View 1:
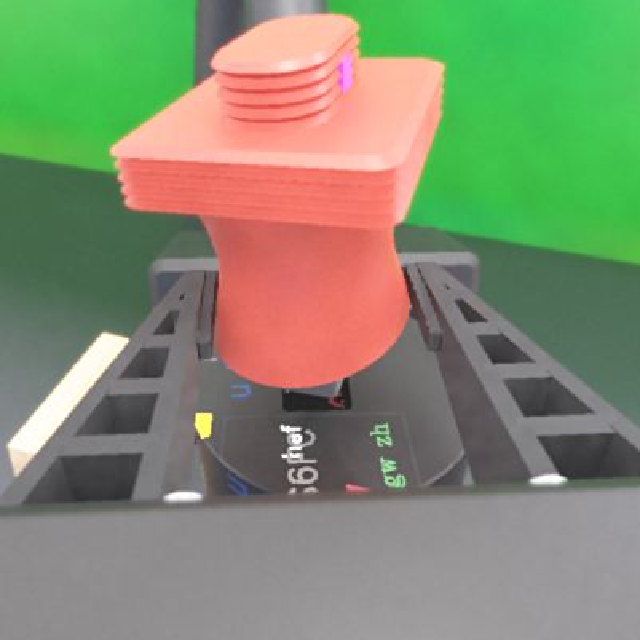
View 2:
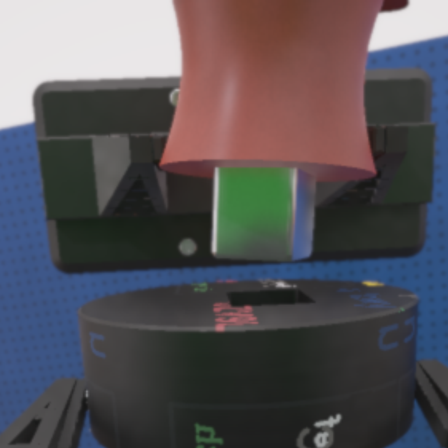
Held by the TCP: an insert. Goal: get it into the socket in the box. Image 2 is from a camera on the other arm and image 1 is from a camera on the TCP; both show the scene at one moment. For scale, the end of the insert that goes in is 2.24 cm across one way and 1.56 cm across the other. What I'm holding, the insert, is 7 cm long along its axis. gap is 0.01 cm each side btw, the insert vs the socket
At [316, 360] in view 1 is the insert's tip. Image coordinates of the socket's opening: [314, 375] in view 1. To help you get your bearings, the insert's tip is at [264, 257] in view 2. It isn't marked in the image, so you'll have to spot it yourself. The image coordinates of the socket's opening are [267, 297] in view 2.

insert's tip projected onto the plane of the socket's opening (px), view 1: [315, 384]
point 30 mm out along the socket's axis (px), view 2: [263, 138]
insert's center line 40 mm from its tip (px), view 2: [275, 38]
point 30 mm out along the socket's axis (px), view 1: [316, 271]
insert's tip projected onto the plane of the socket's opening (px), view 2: [265, 295]
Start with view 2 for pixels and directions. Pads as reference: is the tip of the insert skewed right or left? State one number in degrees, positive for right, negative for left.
-4
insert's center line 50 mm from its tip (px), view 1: [298, 153]
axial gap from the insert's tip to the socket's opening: 7.8 mm
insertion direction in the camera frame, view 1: [0.02, 0.82, 0.57]
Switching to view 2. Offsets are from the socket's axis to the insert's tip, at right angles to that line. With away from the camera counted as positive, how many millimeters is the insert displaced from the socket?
3.1 mm
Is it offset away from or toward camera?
Away
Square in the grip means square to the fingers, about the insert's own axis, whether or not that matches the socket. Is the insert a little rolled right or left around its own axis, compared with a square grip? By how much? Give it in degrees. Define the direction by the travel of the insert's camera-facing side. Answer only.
left, 21°
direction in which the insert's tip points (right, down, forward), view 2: [-0.03, 0.97, 0.26]
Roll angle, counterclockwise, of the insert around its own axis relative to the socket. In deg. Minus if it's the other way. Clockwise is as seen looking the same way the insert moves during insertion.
-20
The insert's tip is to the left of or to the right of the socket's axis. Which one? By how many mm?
left, 0.4 mm
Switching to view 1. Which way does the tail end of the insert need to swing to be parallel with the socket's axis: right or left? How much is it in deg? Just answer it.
right, 4°
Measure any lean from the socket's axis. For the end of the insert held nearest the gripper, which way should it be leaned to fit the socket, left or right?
right
